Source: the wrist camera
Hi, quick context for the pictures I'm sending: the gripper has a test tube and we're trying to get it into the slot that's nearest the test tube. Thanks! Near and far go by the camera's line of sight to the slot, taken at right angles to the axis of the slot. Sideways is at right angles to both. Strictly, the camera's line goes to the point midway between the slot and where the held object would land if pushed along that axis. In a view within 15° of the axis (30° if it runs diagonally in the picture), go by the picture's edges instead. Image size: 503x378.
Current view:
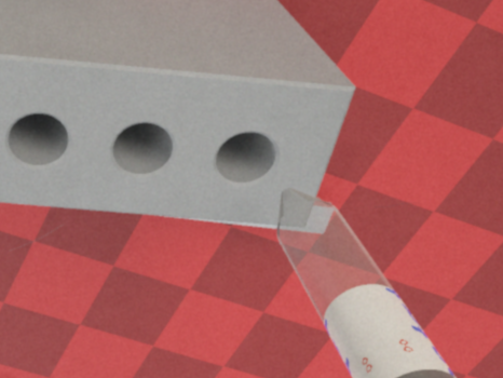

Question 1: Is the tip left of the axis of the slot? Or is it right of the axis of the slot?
right

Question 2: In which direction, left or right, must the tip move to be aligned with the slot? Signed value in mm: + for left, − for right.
+4

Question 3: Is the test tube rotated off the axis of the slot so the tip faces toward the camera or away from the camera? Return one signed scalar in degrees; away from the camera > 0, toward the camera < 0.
-1.1

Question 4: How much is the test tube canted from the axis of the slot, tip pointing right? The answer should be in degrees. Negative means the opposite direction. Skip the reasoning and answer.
-1.8

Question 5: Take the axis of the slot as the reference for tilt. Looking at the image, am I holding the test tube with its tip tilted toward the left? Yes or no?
Yes
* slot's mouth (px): (246, 159)
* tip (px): (288, 193)
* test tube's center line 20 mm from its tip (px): (333, 266)
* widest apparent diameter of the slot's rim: 61 px
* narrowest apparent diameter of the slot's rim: 49 px
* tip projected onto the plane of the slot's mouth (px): (269, 158)
